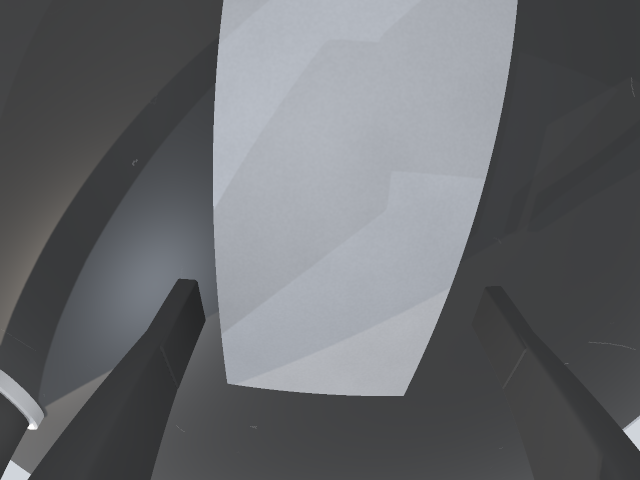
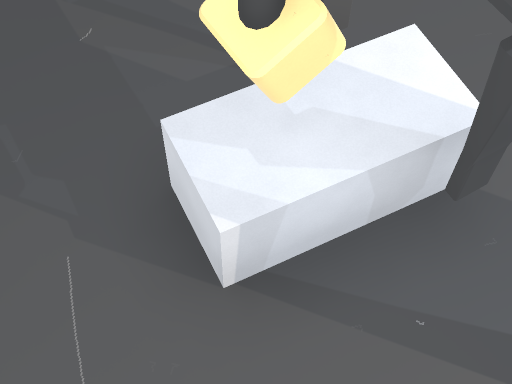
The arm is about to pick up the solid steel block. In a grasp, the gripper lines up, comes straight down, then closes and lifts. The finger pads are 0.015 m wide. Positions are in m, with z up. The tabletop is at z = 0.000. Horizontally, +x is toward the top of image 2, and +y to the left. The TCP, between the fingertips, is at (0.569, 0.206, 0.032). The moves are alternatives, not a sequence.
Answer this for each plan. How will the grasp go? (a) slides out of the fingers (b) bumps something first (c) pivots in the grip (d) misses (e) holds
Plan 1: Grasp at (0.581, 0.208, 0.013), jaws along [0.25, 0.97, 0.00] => a
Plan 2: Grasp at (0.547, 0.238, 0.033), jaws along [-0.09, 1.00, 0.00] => b
